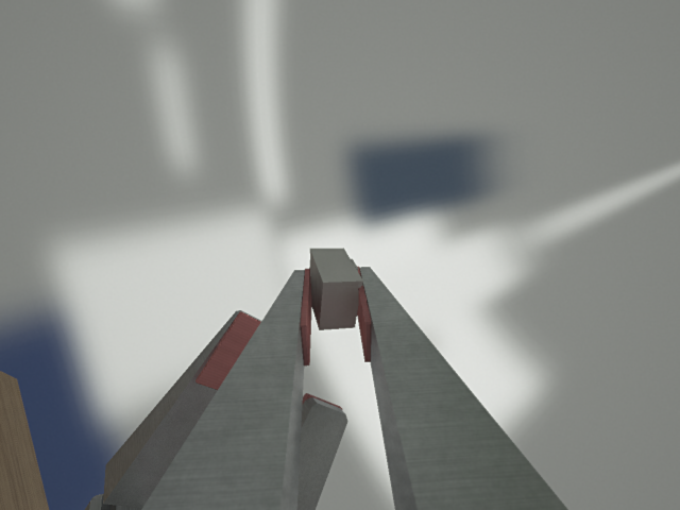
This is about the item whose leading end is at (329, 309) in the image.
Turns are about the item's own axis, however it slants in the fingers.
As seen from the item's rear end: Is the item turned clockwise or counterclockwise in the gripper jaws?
Counterclockwise
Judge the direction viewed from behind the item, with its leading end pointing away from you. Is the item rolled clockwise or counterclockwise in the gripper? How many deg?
11° counterclockwise
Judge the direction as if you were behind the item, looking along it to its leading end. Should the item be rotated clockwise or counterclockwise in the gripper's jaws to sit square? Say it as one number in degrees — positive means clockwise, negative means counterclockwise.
11
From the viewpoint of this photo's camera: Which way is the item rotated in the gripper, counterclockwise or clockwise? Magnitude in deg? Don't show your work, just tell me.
11° counterclockwise
